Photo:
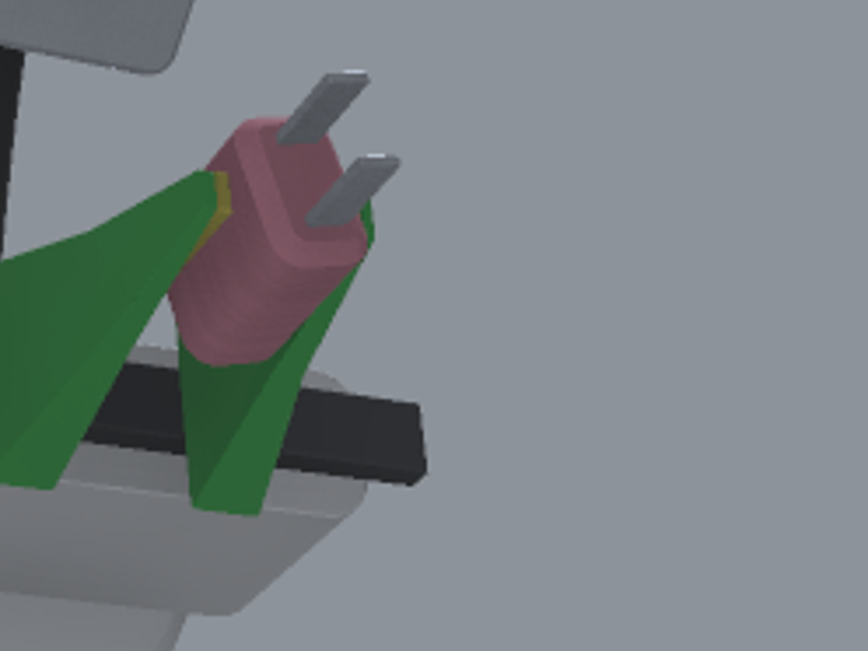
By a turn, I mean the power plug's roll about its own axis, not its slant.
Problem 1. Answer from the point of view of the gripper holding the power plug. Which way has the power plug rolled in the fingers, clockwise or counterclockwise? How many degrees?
clockwise, 14 degrees
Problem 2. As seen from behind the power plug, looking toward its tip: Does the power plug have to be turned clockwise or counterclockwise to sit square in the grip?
counterclockwise
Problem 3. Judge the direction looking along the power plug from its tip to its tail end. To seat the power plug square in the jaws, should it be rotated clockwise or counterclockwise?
clockwise
